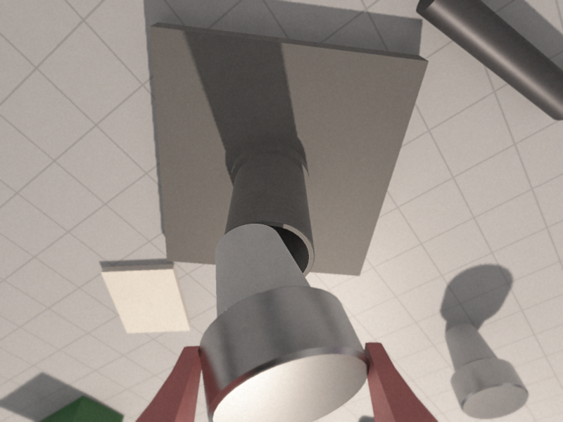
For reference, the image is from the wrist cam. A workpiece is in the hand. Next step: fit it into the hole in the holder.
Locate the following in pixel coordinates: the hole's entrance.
[268, 258]
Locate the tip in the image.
[248, 248]
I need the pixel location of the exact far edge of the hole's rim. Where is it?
[265, 287]
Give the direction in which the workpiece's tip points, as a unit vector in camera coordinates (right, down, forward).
[-0.27, -0.63, 0.73]
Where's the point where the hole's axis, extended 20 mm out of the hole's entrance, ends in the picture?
[266, 306]
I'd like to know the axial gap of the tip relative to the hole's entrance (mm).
3.1 mm
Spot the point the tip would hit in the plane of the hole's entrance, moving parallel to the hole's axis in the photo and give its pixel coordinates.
[249, 242]
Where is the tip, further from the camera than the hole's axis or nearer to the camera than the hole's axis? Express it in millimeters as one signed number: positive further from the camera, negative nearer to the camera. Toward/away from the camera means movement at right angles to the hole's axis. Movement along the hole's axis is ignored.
-6.2
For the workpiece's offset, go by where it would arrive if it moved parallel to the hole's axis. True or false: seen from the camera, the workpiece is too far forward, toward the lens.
True
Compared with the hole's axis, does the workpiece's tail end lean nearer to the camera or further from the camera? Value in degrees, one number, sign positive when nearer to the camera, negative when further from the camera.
-5
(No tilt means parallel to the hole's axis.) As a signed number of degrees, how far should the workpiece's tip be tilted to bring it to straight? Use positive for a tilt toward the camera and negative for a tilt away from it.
-5°
